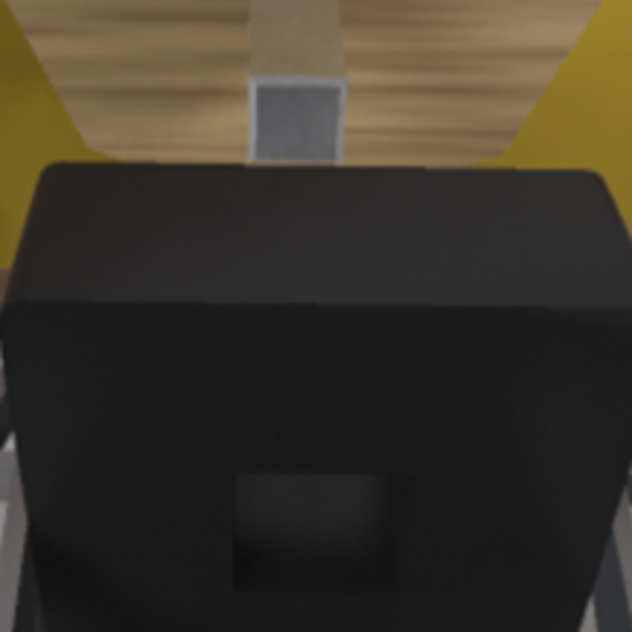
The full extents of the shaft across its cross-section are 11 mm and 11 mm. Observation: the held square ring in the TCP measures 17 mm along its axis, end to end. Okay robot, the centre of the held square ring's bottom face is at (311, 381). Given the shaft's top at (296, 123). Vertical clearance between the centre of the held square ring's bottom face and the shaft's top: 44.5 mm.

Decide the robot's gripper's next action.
It's lined up and straight, so guide it straight on.
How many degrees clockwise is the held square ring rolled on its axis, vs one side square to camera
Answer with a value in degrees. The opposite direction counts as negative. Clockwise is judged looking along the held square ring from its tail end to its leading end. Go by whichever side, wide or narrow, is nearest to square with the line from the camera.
5.2
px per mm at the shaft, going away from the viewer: 7.9
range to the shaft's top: 13.1 cm
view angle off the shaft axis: 28.1 deg
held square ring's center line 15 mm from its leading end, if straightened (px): (320, 517)
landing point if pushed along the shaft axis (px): (296, 125)
